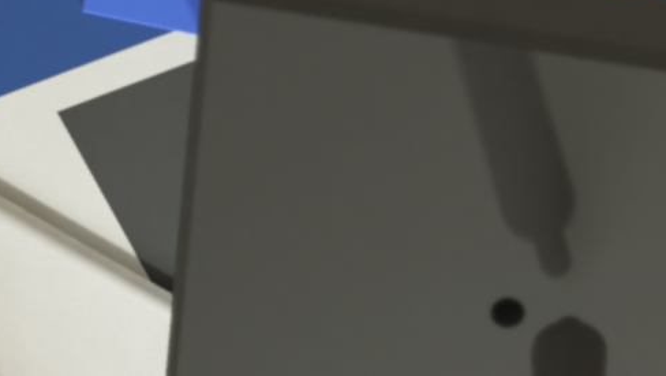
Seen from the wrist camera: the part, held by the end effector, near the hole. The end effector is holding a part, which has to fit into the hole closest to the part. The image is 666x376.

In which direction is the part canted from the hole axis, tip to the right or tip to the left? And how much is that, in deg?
3° right

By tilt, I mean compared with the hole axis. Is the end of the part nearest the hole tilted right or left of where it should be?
right

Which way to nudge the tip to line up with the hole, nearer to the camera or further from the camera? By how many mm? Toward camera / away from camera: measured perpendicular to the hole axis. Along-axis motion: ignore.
0.1 mm nearer

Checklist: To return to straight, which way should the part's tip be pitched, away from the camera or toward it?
The tip should be pitched 3° away from the camera.

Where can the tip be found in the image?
[569, 328]

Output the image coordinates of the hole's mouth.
[507, 312]

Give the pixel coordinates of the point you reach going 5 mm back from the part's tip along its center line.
[569, 353]

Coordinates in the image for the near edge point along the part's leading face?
[569, 315]

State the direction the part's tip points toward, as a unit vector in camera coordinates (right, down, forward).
[0.00, -0.34, 0.94]

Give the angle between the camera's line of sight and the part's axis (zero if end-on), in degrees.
35

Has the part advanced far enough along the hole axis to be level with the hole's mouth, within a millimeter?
No

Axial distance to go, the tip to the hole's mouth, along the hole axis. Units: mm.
3.9 mm

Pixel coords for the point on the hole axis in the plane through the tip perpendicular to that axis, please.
[507, 330]

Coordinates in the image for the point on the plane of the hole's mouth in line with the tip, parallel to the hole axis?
[568, 311]
